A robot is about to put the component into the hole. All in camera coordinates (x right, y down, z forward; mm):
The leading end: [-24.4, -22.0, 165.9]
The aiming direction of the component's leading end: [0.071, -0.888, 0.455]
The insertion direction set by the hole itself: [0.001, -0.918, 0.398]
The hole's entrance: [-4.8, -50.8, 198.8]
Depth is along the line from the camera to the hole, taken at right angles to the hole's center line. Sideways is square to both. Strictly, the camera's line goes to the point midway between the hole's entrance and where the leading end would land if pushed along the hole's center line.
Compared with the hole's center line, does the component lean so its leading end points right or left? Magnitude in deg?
4° right
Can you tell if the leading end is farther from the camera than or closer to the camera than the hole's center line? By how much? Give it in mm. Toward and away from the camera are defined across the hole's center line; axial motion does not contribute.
17 mm closer
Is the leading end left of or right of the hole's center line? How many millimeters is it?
21 mm left
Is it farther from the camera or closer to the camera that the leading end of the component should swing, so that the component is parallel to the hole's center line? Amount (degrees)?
3° closer
